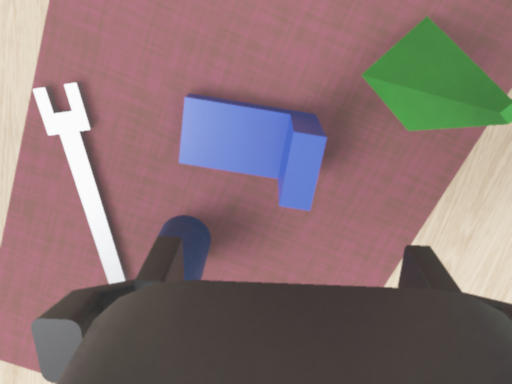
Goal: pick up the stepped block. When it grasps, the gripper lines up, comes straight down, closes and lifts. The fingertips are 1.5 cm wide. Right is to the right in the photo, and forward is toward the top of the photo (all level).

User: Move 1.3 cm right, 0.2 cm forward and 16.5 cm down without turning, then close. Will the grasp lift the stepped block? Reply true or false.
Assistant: true

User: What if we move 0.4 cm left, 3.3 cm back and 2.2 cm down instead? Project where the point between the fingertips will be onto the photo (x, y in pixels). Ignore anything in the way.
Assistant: (277, 301)

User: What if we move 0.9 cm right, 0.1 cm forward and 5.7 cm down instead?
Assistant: (306, 196)

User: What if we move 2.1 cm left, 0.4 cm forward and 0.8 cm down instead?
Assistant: (232, 240)

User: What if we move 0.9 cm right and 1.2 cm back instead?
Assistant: (316, 291)
